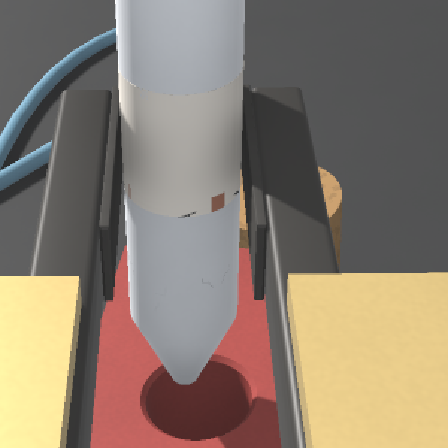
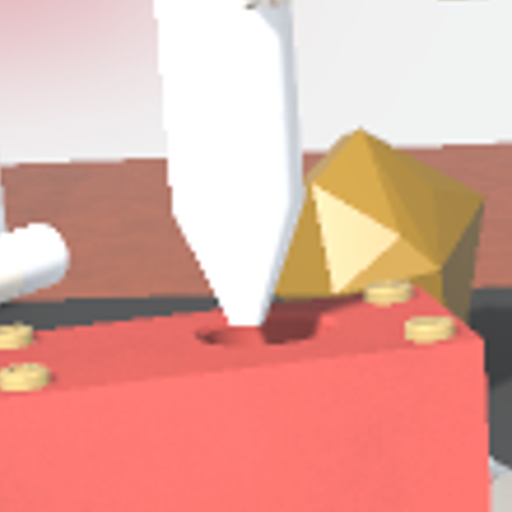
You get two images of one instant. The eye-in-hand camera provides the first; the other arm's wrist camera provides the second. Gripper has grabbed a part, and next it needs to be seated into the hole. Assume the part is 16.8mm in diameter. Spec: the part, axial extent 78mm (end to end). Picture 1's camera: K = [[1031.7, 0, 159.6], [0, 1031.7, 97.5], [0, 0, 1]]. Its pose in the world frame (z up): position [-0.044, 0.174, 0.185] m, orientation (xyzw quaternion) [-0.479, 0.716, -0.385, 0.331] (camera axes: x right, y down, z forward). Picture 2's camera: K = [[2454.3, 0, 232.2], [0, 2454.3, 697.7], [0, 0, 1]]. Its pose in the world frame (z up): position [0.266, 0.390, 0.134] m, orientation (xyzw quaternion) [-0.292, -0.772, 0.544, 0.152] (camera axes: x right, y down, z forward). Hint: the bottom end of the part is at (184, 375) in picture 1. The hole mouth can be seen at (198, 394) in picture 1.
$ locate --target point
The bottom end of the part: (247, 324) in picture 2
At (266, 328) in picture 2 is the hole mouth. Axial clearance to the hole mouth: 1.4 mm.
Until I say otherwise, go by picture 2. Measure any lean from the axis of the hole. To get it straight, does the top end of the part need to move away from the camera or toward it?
Toward
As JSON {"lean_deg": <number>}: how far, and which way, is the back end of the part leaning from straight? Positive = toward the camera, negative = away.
{"lean_deg": -5}
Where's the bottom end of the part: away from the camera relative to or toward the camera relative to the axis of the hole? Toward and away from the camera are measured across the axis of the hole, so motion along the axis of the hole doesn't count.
toward
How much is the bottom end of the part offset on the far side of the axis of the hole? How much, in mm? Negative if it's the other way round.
-2.9
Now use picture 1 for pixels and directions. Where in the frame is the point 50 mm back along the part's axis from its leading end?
(181, 115)
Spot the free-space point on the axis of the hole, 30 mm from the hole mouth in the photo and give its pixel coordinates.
(180, 246)
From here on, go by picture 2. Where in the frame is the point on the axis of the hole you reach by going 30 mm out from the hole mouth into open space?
(247, 93)
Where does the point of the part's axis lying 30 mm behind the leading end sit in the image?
(229, 84)
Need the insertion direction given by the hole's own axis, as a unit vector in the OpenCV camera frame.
[0.08, 0.93, 0.36]
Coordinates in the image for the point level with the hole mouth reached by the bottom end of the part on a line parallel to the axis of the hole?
(248, 335)
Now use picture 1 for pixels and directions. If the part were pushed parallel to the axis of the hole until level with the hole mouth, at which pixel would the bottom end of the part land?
(185, 381)
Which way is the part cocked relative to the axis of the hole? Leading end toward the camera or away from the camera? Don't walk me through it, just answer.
away
